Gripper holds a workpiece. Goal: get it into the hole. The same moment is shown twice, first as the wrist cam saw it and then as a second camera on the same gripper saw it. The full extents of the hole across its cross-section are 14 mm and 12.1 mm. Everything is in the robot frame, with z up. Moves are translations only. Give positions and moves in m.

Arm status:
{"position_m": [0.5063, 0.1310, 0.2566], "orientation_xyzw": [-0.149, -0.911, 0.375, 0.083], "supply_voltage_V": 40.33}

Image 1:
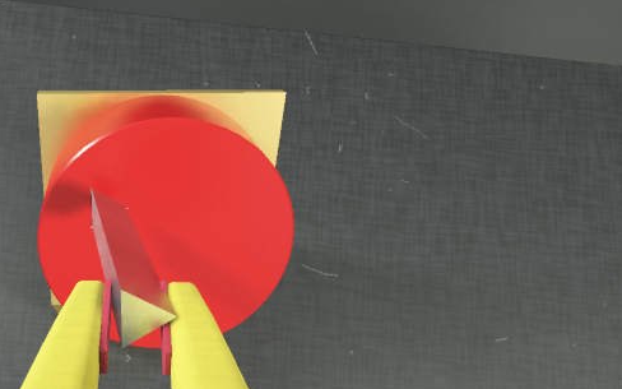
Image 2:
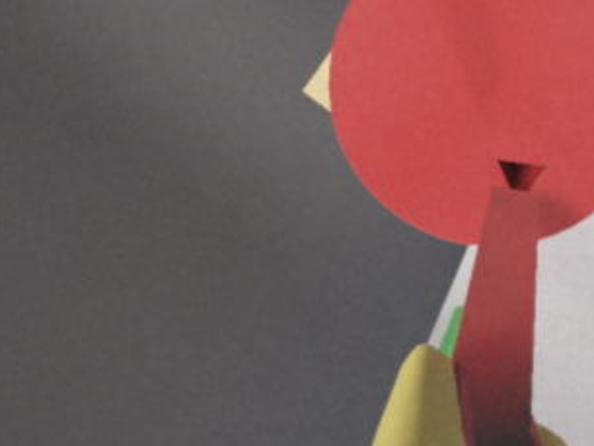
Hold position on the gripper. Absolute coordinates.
[0.5063, 0.1310, 0.2566]
